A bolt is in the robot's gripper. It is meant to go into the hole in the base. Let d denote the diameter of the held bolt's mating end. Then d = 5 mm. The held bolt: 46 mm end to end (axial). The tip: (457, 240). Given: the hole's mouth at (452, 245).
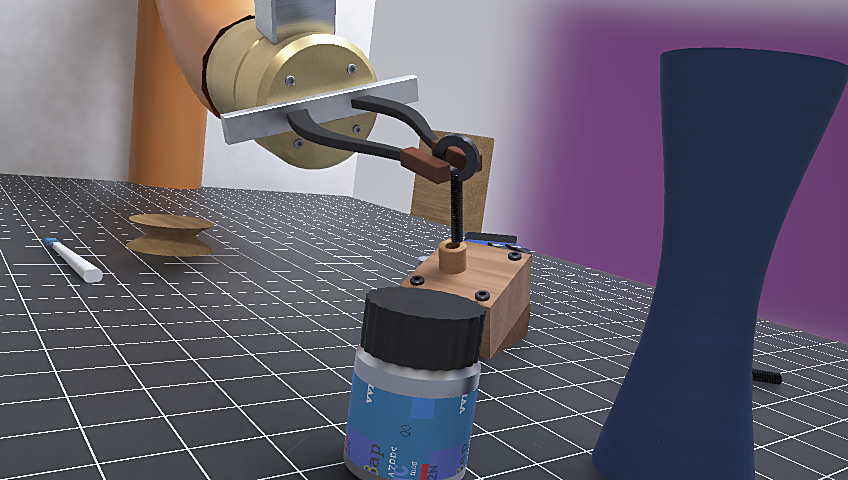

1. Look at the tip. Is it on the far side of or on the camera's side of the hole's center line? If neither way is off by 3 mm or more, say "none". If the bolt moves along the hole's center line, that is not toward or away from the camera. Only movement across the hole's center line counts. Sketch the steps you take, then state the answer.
Tip at (457, 240), hole at (452, 245)
Gap along the axis ≈ 1.1 mm
Pushed straight in, it lands at (457, 243)
Its miss has a component of 1.9 px away from the camera
Scale that way ≈ 1.14 px/mm
Offset = 1.9 / 1.14 = 1.7 mm
So: none
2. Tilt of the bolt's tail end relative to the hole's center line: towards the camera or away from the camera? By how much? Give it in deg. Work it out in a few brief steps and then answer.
If it were straight, the bolt would be seen about 62° from end-on
It's seen about 63° from end-on
Its tail end leans 63 - 62 = 1° away from the camera, so its tip points towards the camera
So: Away, 1 degree
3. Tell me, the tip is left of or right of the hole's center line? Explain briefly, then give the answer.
Tip at (457, 240), hole at (452, 245)
Gap along the axis ≈ 1.1 mm
Pushed straight in, it lands at (457, 243)
Its miss has a component of 5.0 px right
Scale that way ≈ 2.42 px/mm
Offset = 5.0 / 2.42 = 2.1 mm
So: Right
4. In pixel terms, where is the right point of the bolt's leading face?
(463, 240)
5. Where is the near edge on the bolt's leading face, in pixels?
(457, 243)
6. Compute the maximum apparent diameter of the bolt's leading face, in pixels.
12 px
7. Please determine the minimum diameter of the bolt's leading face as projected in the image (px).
5 px
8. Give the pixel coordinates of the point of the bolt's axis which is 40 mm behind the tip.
(456, 148)
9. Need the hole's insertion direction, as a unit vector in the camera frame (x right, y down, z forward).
[0.03, 0.89, 0.46]
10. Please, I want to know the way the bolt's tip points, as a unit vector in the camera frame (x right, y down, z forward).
[0.03, 0.89, 0.45]
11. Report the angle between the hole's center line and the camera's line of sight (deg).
62 degrees
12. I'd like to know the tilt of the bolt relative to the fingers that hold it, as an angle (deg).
90 degrees
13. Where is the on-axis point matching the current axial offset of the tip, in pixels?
(452, 242)
